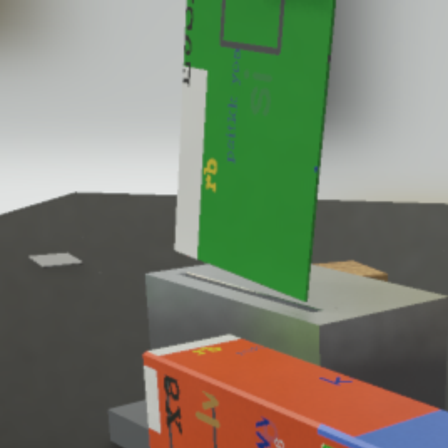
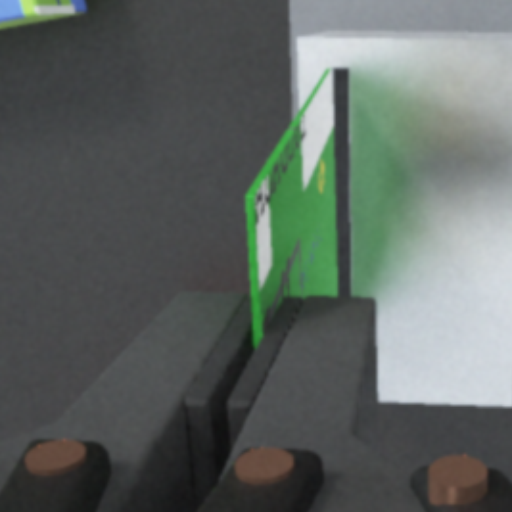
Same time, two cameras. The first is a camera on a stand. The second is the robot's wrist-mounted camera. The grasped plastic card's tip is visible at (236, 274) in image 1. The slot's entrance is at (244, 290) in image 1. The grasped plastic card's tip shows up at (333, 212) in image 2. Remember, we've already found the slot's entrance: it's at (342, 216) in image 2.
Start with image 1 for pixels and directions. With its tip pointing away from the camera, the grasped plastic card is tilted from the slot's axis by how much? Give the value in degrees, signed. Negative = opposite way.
1

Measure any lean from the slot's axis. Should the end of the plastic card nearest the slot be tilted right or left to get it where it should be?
right

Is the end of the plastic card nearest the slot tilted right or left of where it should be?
left

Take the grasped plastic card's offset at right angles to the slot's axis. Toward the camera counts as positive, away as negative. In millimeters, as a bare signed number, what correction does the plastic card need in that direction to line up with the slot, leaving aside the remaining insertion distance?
1

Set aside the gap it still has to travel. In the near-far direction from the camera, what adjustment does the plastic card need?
Move it nearer the camera.
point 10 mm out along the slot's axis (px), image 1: (243, 250)
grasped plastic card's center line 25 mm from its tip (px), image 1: (243, 172)
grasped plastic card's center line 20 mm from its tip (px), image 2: (322, 245)
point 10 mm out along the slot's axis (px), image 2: (333, 228)
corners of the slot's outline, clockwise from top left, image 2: (332, 68), (348, 68), (351, 354), (337, 354)
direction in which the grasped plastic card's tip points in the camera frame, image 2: [0.00, -0.35, 0.94]
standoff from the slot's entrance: 4 mm
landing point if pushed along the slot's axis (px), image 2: (336, 208)
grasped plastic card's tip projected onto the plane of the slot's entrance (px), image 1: (237, 290)

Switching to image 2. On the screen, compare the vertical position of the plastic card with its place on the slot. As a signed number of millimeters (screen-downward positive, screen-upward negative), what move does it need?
+2 mm

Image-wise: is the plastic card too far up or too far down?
Too far up
